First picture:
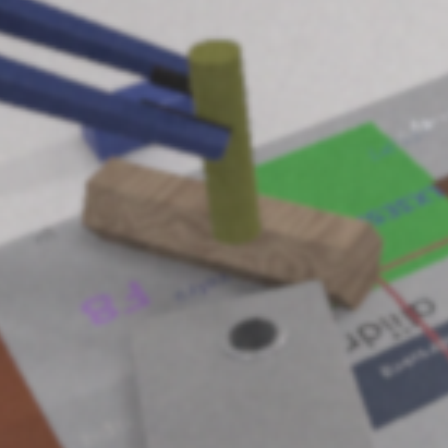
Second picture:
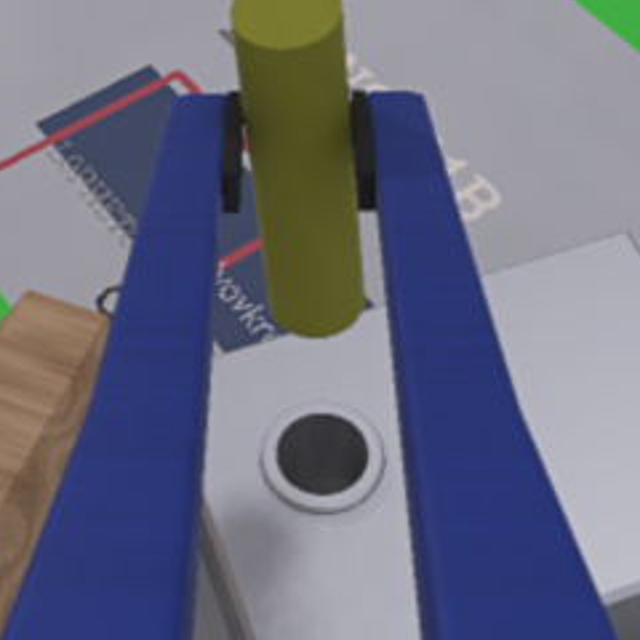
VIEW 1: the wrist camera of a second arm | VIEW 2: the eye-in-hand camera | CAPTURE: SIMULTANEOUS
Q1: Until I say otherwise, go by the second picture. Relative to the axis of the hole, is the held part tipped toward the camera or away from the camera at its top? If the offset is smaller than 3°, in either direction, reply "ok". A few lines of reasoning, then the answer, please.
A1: If it were straight, the held part would be seen about 36° from end-on
It's seen about 38° from end-on
Its top leans 38 - 36 = 2° away from the camera, so its tip points toward the camera
Final answer: ok
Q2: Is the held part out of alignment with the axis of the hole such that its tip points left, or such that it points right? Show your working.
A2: Tip at (316, 299)
30 mm back along its center line: (297, 114)
If it were straight, that would be at (312, 121)
The difference has a component of 14.9 px left
At about 9.81 px/mm, that's 14.9 / 9.81 = 1.5 mm
Its top leans asin(1.5 / 30) = 3° that way, so its tip points right
Final answer: right
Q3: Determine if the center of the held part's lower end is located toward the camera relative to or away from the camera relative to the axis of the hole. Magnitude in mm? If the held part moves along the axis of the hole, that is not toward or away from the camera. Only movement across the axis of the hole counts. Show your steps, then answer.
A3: The second picture: tip at (316, 299), hole at (322, 453)
The first picture: tip at (236, 230), hole at (252, 334)
Let g be the gap along the axis, d the offset away from the second picture's camera, and s the offset to the right in the second picture
s ≈ -0.2 mm
In the second picture it looks 16.8 mm out along the axis: 0.52 g + 0.85 d = 16.8
In the first picture it looks 23.1 mm out along the axis: 0.75 g - 0.19 d - 0.64 s = 23.1
Solving: g = 30.9 mm, d = 0.9 mm
Final answer: away, 0.9 mm
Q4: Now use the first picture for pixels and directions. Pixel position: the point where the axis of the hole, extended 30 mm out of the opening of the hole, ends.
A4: (234, 234)
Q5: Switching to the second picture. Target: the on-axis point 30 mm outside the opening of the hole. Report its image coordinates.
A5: (318, 309)
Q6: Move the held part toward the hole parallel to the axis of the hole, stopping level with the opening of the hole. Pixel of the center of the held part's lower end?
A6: (320, 448)
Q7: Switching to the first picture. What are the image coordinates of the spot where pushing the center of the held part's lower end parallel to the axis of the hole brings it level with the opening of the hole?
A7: (255, 334)
